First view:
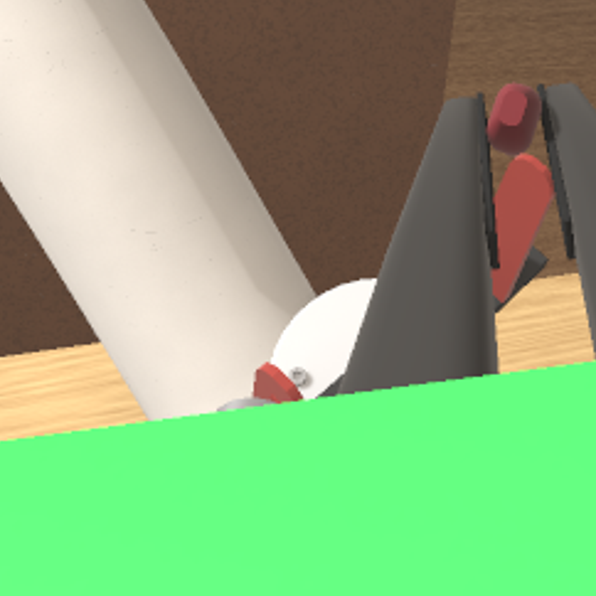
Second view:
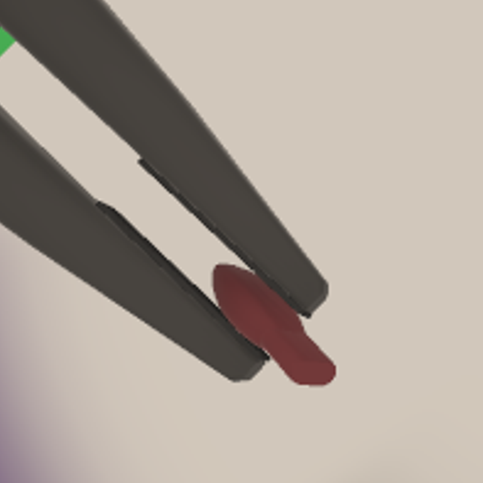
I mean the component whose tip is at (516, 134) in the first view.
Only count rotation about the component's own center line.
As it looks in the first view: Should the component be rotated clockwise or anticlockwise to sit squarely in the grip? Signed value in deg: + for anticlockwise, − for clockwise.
25
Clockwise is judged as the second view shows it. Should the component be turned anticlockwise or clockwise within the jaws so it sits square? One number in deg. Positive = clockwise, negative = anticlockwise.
25
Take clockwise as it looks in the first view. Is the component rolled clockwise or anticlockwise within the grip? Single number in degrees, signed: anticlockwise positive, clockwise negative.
-25
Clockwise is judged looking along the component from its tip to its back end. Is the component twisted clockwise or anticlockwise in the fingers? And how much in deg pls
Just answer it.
25 degrees anticlockwise
